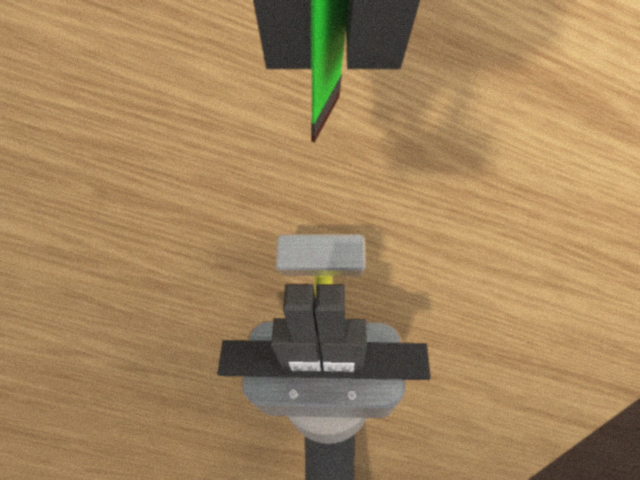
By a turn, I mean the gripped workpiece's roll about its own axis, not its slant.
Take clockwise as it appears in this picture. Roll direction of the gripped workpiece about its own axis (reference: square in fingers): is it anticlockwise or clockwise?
Clockwise
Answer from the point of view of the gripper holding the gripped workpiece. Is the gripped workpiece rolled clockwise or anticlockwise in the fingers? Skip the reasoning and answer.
Clockwise
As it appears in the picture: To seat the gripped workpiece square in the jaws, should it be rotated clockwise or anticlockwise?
Anticlockwise
